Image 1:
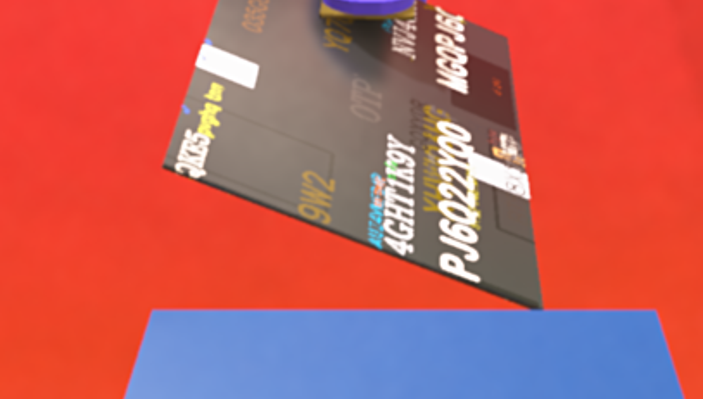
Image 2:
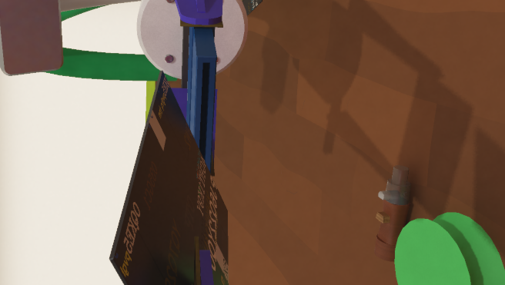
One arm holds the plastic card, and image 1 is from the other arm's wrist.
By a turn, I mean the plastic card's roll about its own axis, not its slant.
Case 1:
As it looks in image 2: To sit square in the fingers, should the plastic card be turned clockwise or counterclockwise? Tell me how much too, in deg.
clockwise, 23°
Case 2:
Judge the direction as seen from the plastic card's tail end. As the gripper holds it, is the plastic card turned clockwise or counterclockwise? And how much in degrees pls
counterclockwise, 23°
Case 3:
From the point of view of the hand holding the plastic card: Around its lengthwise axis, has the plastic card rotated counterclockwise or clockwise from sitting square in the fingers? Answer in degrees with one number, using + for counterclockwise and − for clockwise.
23
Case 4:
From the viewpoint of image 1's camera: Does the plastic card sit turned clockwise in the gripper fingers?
yes
